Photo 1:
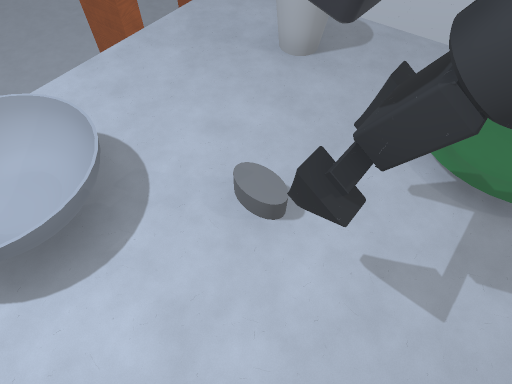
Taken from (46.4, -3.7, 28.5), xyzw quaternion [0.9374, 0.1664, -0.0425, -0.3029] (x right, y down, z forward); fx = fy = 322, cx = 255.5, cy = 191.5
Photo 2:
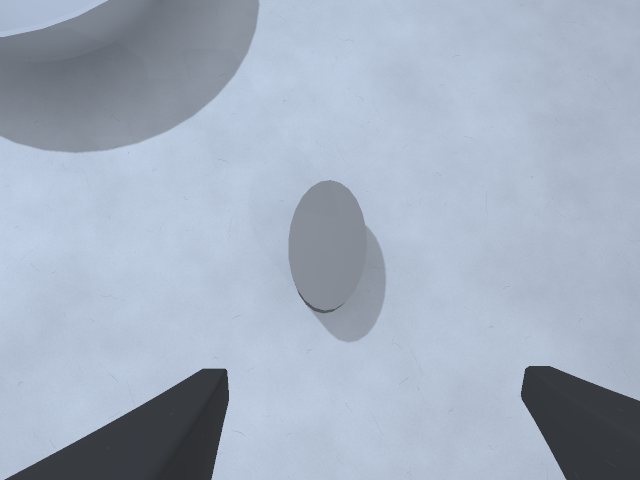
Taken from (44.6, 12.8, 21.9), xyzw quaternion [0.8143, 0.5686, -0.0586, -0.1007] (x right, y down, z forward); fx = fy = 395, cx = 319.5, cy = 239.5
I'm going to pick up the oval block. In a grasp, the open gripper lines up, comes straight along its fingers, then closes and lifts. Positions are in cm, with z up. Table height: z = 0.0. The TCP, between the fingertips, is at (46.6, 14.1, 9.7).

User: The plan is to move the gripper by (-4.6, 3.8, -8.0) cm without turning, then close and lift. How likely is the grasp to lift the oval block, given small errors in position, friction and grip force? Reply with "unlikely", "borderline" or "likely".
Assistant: unlikely
